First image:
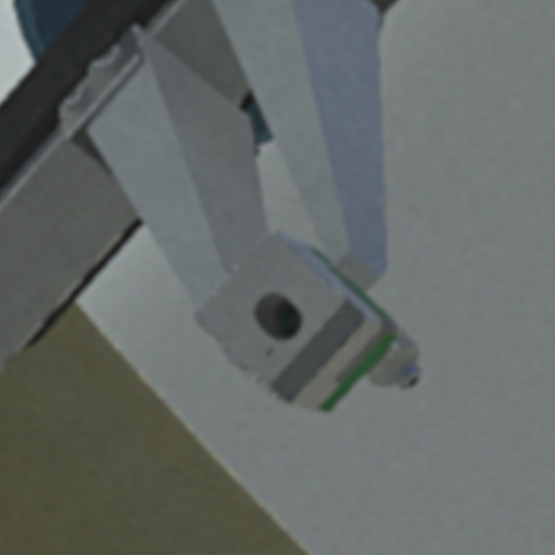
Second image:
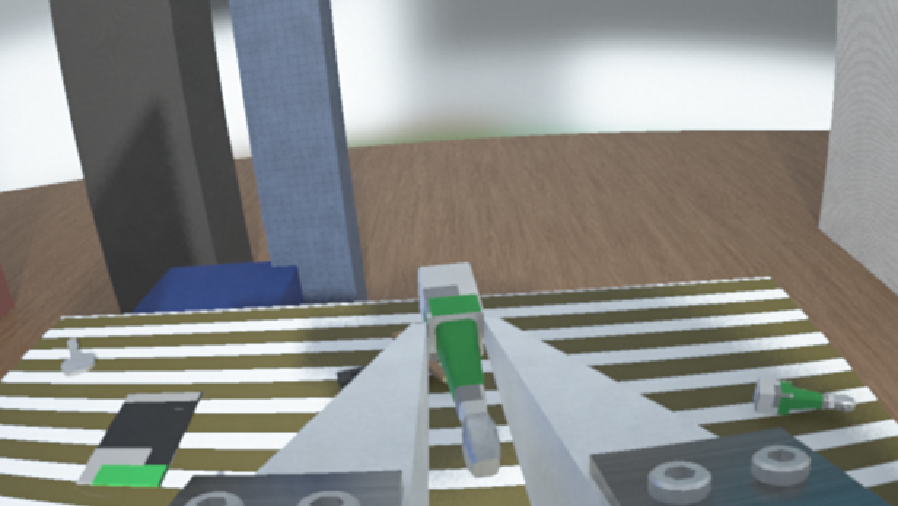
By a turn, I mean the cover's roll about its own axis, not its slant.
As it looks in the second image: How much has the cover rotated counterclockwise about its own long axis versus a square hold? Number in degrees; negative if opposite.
-1.6

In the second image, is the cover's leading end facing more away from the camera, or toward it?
away

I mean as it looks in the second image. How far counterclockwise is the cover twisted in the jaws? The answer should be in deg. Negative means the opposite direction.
-1.6
